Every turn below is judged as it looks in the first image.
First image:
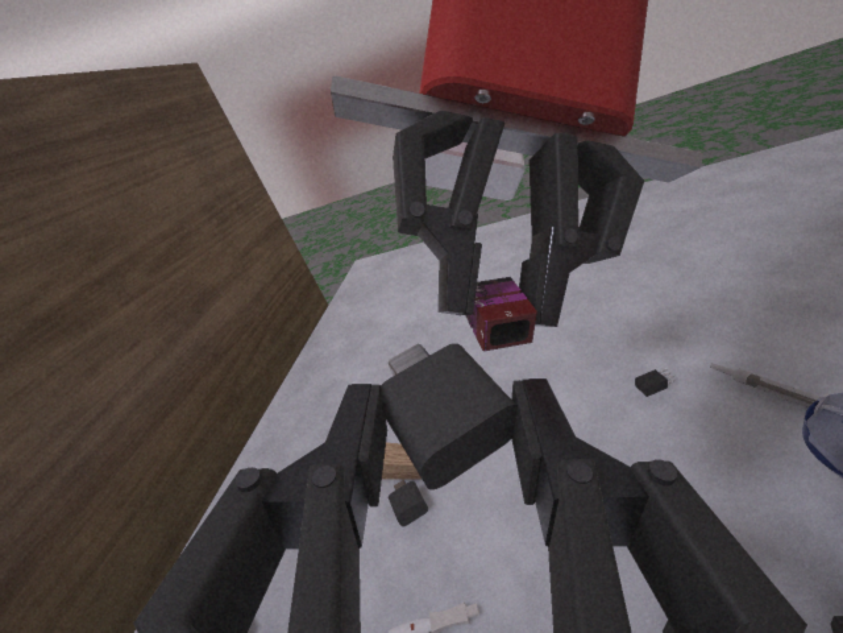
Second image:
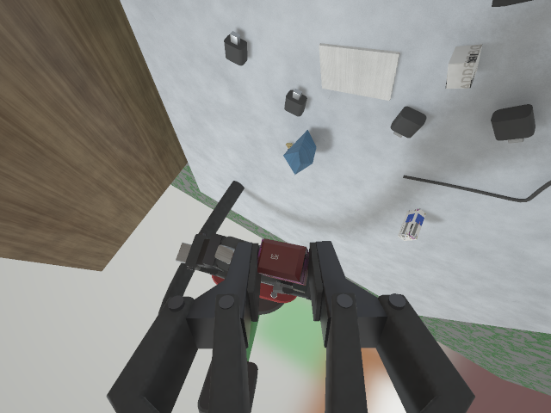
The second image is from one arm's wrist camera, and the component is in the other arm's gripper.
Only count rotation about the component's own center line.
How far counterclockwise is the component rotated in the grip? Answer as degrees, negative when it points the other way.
7
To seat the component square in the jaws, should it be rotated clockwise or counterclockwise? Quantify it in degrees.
clockwise, 7°
